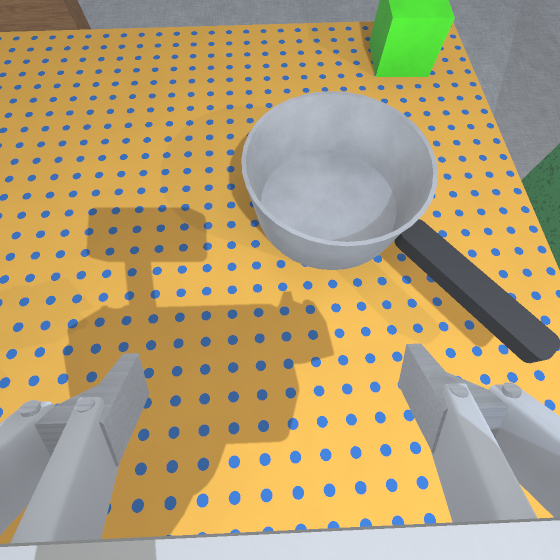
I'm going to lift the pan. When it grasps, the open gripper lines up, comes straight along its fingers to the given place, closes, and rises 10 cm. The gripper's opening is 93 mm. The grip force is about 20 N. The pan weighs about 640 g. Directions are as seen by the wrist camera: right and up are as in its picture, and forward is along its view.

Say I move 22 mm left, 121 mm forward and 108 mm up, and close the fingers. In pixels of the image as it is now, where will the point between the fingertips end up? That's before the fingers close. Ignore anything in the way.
(246, 175)

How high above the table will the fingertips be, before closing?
71 mm

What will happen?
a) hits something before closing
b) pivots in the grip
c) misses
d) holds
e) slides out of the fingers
c

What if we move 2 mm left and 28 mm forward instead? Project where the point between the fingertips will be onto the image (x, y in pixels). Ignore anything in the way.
(270, 352)

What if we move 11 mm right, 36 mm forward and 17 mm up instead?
(298, 312)

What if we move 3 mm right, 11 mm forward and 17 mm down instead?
(281, 405)

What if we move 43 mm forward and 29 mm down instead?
(275, 404)
